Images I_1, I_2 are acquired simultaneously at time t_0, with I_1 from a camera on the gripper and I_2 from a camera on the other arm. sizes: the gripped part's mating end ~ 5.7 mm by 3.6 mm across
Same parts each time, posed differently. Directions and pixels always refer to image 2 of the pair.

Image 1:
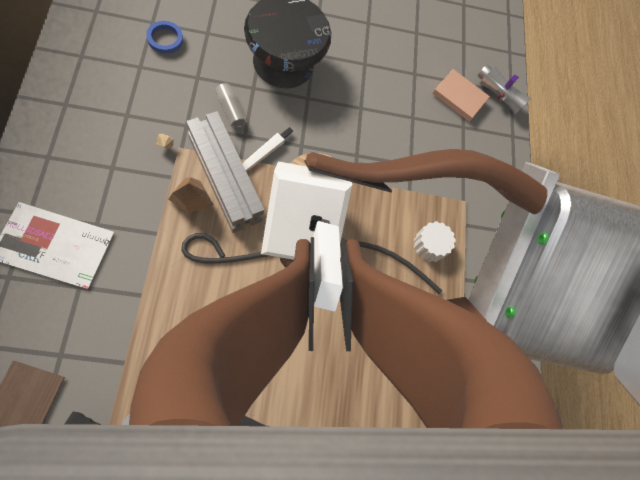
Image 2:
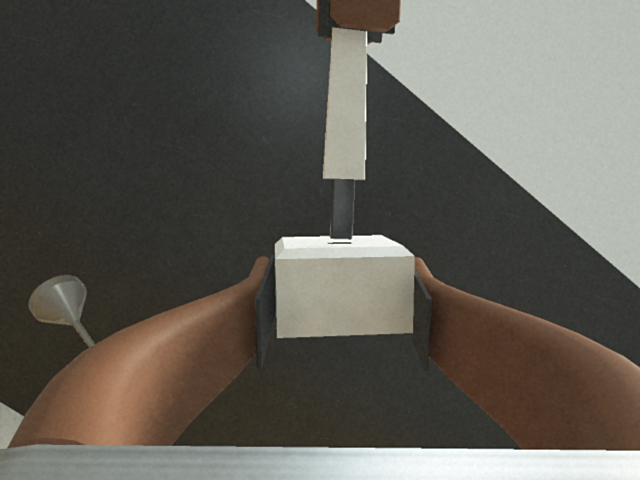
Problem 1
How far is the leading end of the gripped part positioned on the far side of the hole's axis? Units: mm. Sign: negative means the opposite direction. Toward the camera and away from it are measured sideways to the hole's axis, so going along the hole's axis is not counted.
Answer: -3
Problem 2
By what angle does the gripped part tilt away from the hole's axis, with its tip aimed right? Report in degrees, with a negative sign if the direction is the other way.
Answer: -3
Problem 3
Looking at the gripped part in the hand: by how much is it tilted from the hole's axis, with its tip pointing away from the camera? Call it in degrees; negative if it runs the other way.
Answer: 0
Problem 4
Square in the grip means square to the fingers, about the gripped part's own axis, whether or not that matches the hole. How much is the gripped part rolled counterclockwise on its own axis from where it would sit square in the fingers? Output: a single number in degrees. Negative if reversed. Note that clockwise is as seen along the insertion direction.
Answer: -14

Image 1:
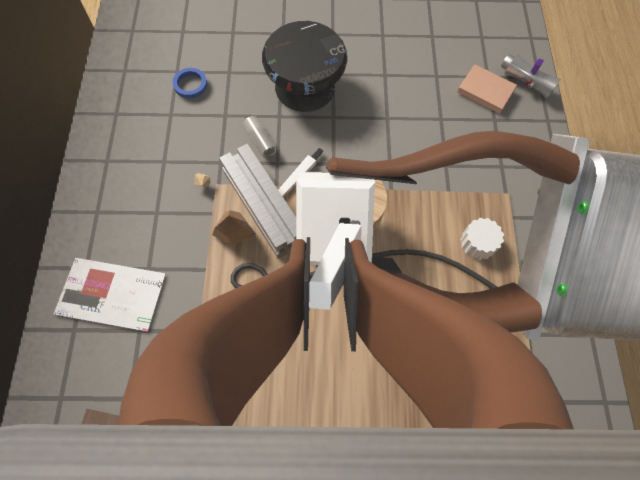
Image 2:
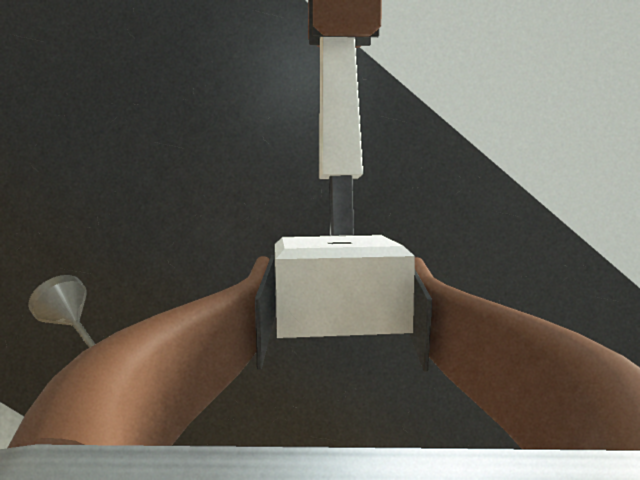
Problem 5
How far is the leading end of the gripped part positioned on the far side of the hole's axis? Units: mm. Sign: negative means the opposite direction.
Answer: -4
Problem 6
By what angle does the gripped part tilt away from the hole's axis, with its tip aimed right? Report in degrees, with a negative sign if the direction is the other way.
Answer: 1
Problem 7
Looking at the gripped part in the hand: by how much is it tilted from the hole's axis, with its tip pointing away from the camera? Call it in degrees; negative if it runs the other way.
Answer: -8
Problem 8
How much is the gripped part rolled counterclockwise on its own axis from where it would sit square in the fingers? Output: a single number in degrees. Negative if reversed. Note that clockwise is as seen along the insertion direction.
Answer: 0
